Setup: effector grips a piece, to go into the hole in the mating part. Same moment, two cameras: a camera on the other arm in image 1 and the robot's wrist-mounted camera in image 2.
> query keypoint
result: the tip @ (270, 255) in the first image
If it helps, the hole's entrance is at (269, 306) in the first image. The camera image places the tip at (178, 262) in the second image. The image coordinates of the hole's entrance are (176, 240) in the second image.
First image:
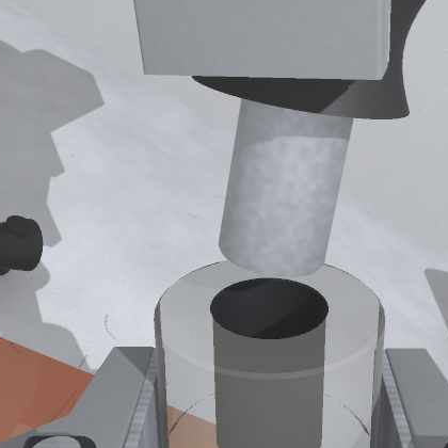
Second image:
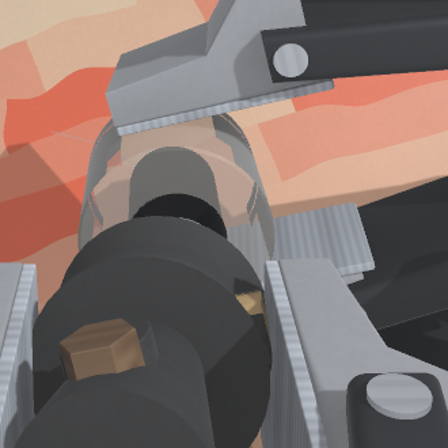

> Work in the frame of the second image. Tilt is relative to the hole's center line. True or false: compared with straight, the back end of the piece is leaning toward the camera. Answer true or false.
true

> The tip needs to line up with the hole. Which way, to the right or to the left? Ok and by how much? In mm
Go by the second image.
0.0 mm
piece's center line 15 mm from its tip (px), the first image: (294, 125)
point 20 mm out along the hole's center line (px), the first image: (269, 140)
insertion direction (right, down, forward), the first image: [0.01, 0.93, 0.36]
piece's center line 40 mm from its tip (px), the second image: (133, 421)
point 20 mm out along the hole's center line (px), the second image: (182, 320)
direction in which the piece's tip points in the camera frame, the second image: [0.12, -0.10, 0.99]
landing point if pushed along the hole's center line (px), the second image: (176, 239)
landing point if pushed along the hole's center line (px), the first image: (270, 306)

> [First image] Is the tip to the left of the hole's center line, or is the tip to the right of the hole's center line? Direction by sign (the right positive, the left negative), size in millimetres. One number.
0.2
